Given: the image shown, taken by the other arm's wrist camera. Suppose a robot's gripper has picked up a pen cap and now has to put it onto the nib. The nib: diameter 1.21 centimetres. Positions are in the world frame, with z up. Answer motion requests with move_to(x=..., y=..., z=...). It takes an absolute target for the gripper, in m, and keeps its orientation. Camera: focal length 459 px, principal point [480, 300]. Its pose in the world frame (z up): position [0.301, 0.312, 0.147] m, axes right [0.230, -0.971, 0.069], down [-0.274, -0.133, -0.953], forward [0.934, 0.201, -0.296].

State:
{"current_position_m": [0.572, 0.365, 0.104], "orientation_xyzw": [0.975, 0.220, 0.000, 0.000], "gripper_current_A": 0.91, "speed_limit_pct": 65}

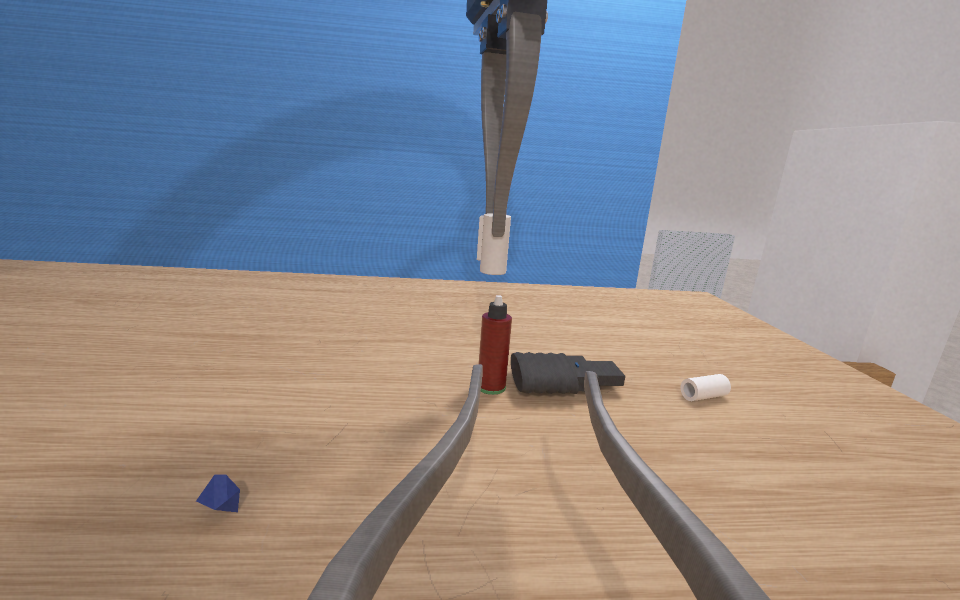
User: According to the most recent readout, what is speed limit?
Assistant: 65%
